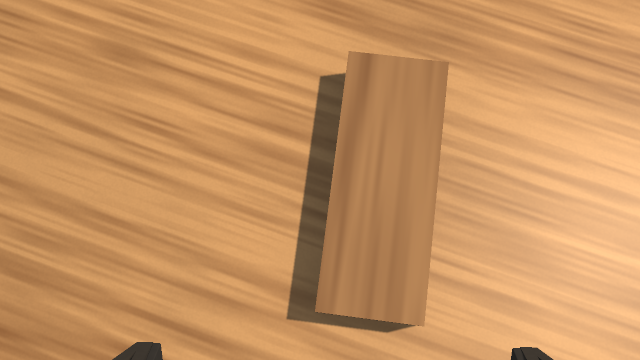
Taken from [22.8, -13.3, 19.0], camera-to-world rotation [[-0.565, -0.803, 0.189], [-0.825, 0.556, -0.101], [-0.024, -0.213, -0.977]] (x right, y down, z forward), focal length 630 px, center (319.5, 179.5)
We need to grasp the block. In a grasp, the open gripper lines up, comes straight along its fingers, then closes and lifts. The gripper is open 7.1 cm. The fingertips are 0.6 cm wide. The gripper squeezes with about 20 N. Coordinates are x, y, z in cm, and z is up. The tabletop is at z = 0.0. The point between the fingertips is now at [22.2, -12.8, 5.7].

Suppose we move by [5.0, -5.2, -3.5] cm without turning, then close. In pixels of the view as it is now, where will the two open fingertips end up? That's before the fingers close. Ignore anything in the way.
[262, 88] and [514, 89]

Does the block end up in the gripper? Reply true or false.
false
